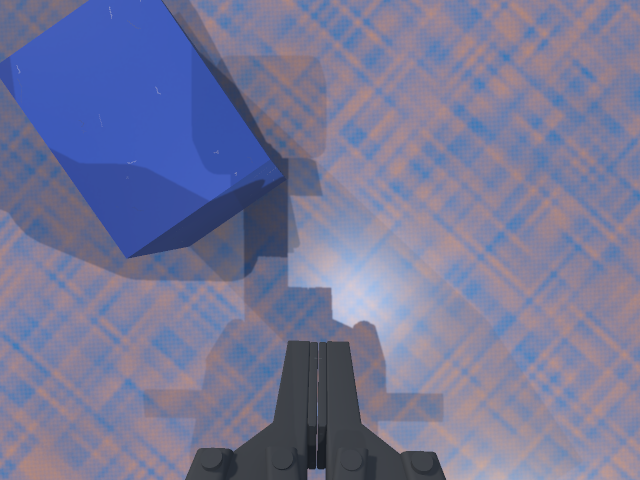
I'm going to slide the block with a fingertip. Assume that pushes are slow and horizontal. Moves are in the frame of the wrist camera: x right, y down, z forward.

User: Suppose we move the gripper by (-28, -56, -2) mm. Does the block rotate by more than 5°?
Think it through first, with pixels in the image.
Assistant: The push goes from (318, 365) to (218, 165).
In the image, it goes mostly up.
The center of mass is at (168, 134). Projected to the push's height, it's at (153, 126).
The push's line passes right of the center of mass.
Pushing up, right of the center of mass, turns it counterclockwise.
Answer: Yes.

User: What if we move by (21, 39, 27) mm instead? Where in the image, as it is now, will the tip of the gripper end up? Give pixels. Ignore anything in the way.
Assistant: (380, 459)

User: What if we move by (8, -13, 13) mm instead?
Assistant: (342, 312)

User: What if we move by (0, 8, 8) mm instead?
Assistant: (318, 384)
